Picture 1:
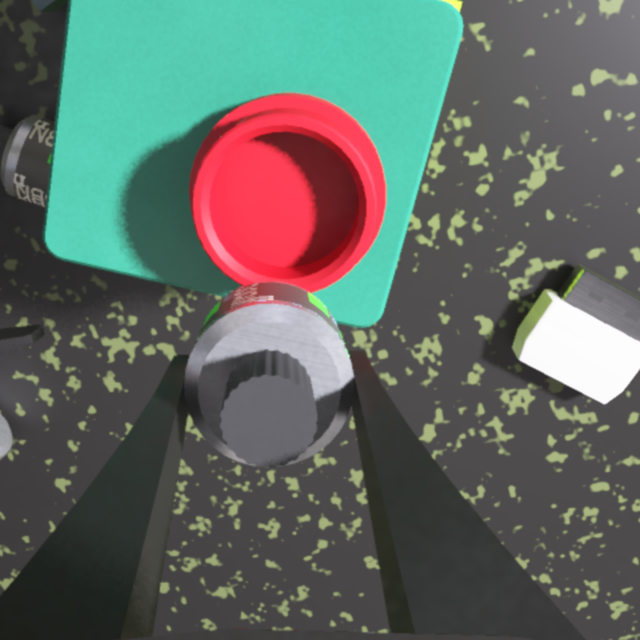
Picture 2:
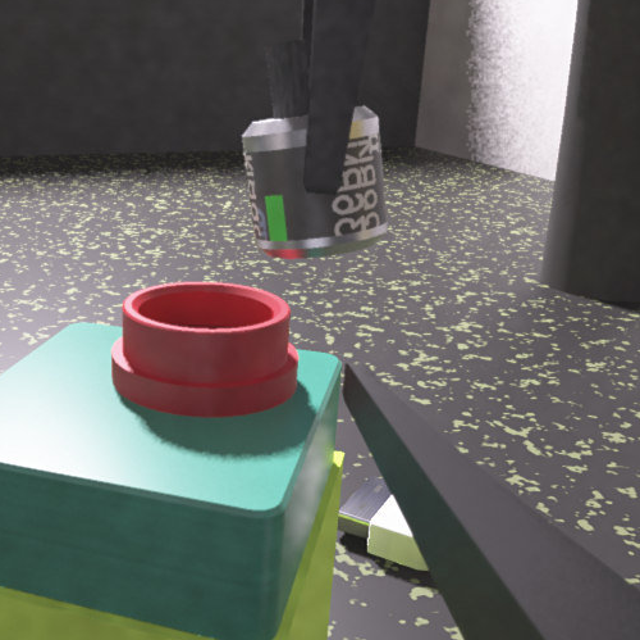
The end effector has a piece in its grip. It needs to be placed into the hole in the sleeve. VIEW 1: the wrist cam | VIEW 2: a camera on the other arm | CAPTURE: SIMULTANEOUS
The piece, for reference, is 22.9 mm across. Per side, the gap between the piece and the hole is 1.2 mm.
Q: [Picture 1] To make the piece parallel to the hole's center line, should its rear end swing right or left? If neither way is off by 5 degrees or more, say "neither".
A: neither
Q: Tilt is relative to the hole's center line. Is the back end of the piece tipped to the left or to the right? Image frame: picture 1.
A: right
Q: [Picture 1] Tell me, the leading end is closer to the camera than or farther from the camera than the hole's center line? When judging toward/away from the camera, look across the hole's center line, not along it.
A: Farther
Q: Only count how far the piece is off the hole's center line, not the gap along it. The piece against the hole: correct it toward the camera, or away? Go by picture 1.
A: toward the camera
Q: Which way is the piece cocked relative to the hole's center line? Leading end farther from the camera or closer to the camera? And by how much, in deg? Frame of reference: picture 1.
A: Farther, 10.4 degrees
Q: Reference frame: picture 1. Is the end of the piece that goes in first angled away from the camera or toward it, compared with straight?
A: away
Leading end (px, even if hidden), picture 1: (270, 349)
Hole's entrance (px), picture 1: (283, 209)
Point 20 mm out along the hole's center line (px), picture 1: (273, 242)
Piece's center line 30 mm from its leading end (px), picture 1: (269, 408)
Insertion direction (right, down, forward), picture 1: [0.04, -0.35, 0.94]
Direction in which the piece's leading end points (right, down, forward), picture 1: [-0.04, -0.19, 0.98]
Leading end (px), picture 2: (321, 247)
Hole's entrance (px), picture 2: (205, 304)
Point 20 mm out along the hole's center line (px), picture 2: (209, 197)
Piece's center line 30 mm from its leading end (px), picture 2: (303, 73)
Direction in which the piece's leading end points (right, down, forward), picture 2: [0.15, 0.96, 0.22]
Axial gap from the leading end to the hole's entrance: 12.0 mm
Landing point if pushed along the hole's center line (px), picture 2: (316, 312)
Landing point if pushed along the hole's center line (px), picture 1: (276, 321)
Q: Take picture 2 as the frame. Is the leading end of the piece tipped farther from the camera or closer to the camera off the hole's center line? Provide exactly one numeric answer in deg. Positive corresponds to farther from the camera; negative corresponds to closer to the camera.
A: -4.5
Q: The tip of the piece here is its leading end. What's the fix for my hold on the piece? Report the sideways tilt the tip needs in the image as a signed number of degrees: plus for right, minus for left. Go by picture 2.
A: -9.7°
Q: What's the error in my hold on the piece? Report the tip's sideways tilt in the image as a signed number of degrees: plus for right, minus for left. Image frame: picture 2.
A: 9.7°
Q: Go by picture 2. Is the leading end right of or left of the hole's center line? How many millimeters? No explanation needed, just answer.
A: Right, 20.1 mm
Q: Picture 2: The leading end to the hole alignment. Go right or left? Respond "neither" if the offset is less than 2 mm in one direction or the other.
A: Left
